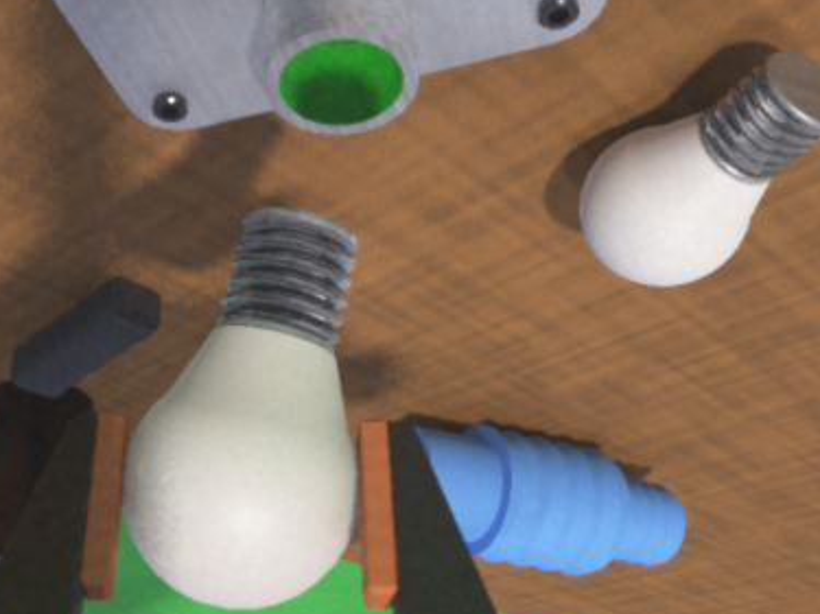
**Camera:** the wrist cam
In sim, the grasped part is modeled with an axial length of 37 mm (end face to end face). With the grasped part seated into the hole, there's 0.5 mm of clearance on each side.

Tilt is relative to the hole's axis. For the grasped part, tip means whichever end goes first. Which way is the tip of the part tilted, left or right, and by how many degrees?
Right, 13.2 degrees
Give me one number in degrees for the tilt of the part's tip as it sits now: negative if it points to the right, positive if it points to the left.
-13.2°
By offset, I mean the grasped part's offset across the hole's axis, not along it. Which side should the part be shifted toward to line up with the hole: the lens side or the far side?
the lens side
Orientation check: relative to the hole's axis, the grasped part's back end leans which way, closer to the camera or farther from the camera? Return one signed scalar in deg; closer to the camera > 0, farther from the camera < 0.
-15.0
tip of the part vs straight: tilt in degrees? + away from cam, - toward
-15.0°
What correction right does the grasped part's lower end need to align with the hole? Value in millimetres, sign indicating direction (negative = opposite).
4.2
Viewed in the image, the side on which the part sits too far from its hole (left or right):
Left
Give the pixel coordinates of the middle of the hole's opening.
[340, 84]
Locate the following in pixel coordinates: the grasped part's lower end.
[301, 230]
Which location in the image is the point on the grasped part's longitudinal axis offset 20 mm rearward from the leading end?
[254, 427]
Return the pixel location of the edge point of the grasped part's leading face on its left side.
[244, 219]
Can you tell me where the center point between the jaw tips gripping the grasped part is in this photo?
[242, 425]
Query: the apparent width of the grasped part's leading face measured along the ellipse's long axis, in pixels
117
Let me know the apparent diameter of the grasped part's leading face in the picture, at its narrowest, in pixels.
39
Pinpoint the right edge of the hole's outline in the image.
[403, 82]
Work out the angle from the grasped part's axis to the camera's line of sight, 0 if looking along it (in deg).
70.6
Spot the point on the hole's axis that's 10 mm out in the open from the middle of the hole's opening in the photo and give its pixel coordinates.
[343, 159]
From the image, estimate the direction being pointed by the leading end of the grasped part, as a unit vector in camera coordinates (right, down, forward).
[0.24, -0.94, 0.24]
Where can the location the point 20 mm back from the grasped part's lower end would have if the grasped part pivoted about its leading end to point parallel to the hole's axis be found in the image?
[302, 415]
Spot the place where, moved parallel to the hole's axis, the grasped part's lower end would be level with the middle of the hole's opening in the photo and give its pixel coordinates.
[301, 93]
